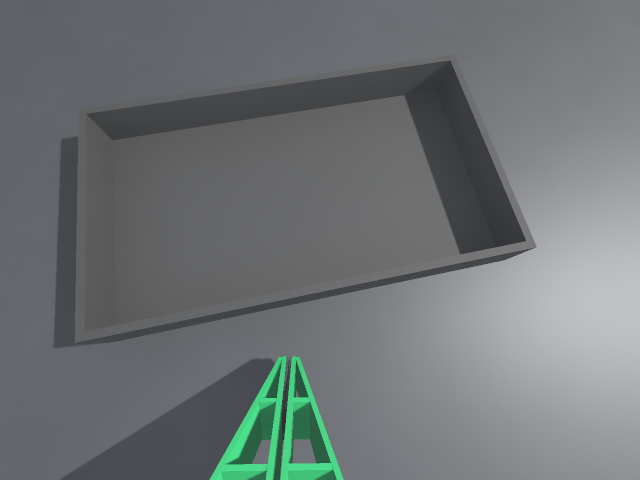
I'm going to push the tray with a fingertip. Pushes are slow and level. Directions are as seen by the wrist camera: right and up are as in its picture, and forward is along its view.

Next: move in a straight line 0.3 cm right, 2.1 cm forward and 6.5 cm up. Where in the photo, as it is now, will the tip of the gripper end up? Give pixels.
[298, 236]

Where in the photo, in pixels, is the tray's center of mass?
[297, 191]

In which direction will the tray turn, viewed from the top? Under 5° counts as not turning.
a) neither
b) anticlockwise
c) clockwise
a

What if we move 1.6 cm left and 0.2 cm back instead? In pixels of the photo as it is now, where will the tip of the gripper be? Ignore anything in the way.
[256, 373]
